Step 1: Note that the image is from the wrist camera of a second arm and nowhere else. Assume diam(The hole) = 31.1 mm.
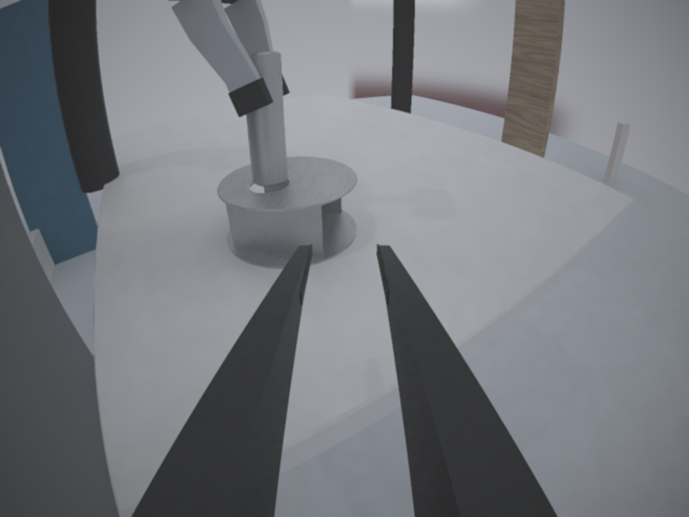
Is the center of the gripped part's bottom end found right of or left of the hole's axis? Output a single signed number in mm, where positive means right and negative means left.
+2.1

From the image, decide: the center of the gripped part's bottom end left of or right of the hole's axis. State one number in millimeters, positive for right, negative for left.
+2.1

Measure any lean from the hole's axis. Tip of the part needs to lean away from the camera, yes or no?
Yes

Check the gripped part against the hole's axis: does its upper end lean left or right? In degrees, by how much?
1 degree right
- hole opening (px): (268, 184)
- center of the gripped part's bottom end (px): (270, 181)
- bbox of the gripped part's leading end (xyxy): [255, 176, 285, 186]
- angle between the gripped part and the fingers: 19 degrees

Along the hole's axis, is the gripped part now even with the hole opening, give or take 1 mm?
yes
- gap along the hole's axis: 0.7 mm
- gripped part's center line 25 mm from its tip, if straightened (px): (267, 152)
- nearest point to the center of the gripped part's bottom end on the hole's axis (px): (268, 183)
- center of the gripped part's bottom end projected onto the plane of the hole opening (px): (270, 181)
